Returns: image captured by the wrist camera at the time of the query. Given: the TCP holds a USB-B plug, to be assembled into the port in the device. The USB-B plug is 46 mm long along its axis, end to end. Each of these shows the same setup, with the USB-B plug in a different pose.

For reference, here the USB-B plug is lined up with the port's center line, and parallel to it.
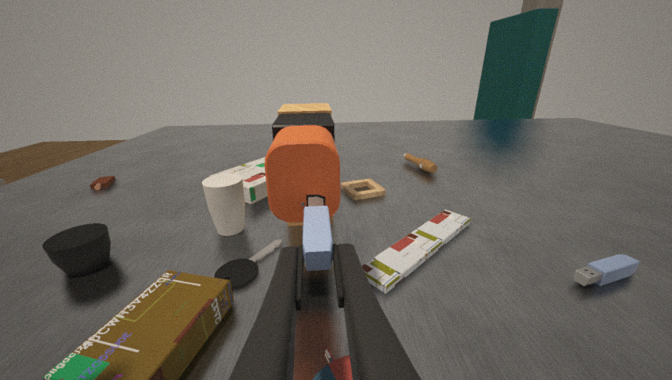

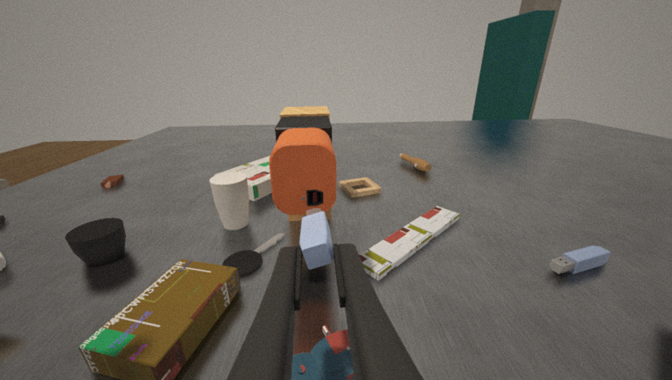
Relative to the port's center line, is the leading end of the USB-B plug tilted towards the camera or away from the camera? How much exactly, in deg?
10.2° away
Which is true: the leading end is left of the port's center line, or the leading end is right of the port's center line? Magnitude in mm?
0.0 mm

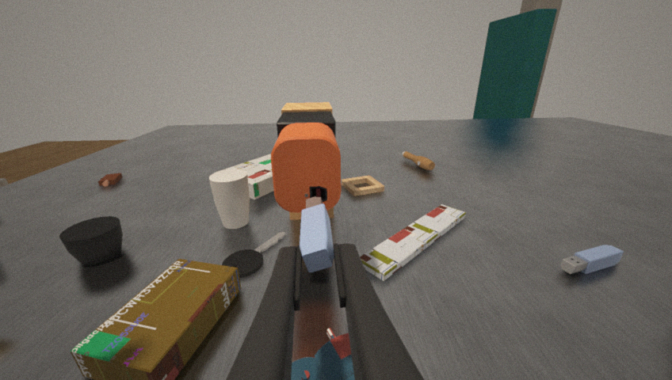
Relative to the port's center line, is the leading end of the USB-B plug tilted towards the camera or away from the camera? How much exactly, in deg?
0.0°
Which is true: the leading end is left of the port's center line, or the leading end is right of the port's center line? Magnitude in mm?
1.8 mm left
